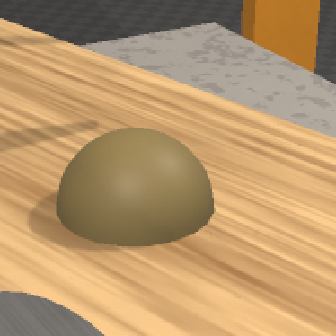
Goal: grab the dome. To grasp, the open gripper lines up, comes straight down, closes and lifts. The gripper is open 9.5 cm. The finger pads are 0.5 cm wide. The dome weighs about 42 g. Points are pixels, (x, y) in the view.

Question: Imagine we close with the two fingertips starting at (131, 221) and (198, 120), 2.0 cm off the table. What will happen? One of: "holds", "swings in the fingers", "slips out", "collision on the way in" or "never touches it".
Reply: slips out
